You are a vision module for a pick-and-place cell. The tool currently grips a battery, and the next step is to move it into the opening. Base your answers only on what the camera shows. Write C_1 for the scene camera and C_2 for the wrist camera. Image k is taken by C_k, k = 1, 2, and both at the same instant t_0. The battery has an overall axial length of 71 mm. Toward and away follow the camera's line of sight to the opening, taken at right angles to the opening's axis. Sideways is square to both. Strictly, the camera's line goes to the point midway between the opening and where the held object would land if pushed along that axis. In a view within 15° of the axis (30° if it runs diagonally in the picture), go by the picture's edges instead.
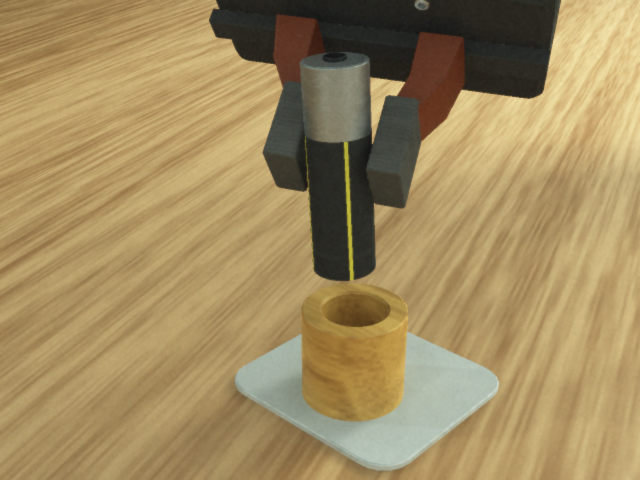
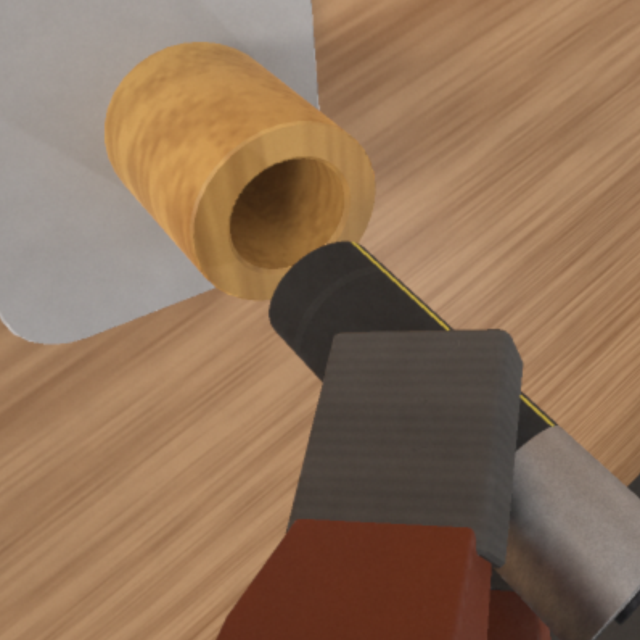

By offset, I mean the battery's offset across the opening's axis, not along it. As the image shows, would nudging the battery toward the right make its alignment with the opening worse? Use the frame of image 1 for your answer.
No
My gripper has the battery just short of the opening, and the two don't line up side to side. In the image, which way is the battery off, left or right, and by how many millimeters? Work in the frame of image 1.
Left, 3.8 mm
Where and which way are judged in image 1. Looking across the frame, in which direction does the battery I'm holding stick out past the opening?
To the left.
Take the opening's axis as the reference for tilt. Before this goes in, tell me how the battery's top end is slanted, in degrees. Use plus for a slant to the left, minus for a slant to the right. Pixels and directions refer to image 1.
+3.6°
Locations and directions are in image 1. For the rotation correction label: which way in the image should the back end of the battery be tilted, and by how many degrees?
Right, 3.6°
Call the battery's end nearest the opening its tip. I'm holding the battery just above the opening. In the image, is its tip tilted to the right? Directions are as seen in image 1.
Yes
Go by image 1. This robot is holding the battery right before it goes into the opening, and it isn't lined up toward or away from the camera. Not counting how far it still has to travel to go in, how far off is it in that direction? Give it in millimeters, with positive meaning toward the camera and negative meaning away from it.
-6.2 mm
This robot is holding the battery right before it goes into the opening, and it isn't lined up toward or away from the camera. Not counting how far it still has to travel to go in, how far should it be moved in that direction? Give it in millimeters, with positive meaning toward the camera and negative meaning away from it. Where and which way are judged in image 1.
+6.2 mm
